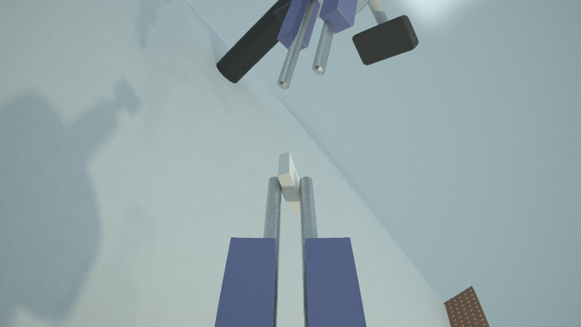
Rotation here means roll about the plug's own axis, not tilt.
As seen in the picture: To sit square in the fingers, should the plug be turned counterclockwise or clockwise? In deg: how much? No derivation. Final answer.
Clockwise, 18°
